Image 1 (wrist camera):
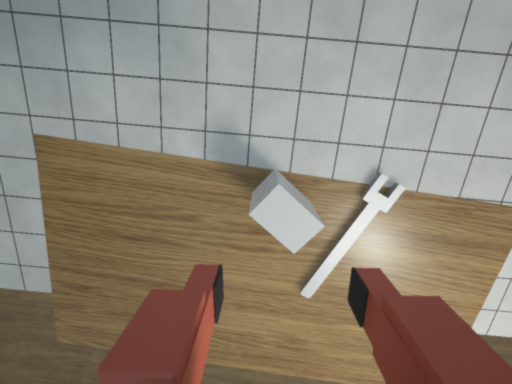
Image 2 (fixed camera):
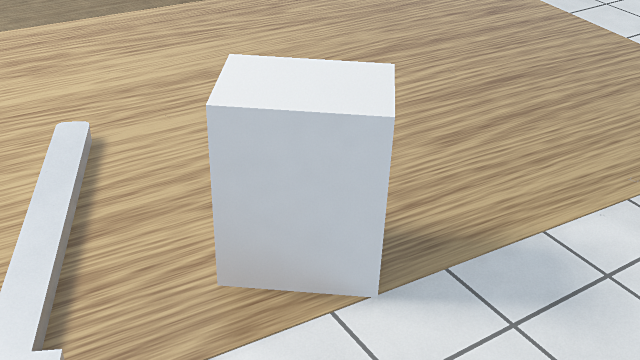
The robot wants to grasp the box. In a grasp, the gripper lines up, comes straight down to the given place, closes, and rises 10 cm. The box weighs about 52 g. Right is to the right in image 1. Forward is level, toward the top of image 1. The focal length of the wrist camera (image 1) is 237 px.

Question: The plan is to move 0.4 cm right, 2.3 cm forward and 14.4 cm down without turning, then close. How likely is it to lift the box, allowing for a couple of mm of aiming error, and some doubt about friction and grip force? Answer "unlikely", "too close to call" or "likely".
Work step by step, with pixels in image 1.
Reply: Open fingertips: (247, 181) and (310, 182)
Their height above the table: 3.6 cm
Way in: clear.
The fingers overlap it by 4.3 cm from their tips.
They meet a corner or a slope.
That's too steep for friction to hold.
Answer: unlikely
